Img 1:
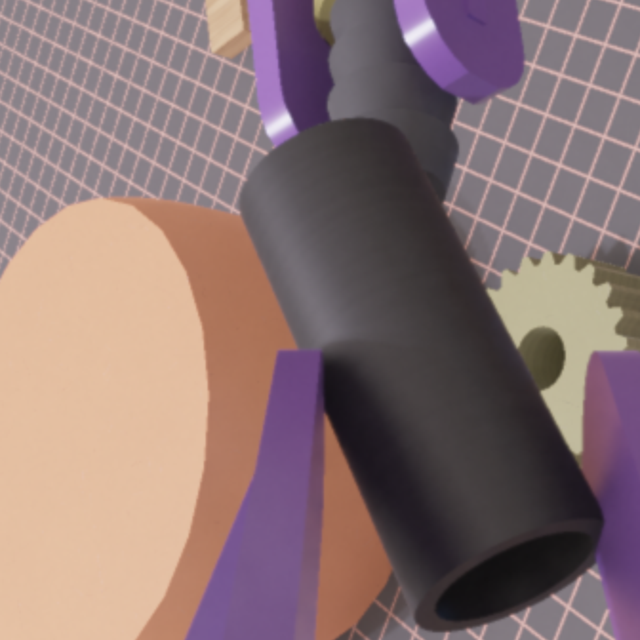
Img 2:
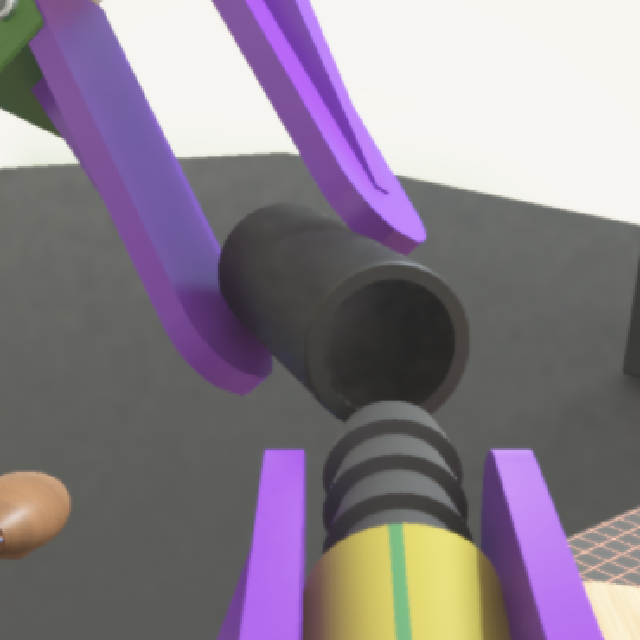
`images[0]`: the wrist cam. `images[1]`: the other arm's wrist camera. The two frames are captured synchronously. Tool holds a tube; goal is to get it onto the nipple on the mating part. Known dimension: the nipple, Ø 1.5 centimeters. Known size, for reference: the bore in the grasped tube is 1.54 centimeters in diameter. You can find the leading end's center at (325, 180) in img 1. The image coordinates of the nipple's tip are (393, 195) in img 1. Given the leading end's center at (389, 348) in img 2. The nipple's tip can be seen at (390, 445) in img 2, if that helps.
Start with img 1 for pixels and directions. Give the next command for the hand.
Swing the tube's back end 22° left, pivoting on its leading end. Move the tube 7 mm right and 7 mm away from the camera. Then push it straight on.
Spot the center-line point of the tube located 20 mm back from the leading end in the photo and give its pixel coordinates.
(397, 330)
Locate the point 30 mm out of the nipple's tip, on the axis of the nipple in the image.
(393, 437)
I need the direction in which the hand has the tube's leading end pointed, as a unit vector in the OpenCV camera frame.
[-0.37, -0.78, 0.51]
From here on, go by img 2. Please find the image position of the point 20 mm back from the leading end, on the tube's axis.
(338, 310)
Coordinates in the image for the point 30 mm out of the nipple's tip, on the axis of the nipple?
(380, 318)
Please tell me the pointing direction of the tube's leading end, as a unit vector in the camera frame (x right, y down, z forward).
[0.27, 0.26, -0.93]
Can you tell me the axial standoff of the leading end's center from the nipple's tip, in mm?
4
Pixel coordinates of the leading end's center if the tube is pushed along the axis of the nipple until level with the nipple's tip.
(391, 364)
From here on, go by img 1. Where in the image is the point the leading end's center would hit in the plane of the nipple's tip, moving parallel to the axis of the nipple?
(326, 153)
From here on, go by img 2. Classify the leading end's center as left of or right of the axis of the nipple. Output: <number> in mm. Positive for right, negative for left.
1
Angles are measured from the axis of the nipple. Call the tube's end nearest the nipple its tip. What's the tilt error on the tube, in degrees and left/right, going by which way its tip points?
17° right
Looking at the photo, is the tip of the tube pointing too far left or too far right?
It's pointing too far right.
